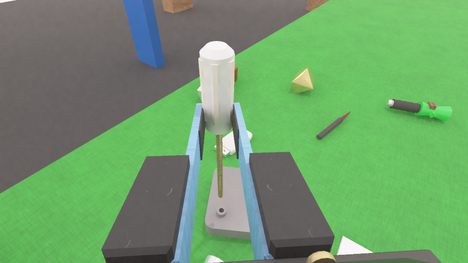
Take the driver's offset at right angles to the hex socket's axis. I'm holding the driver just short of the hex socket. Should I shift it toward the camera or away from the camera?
I should shift it away from the camera.
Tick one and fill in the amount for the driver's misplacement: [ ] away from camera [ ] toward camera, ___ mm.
Toward camera, 3.0 mm
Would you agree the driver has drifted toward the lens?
Yes
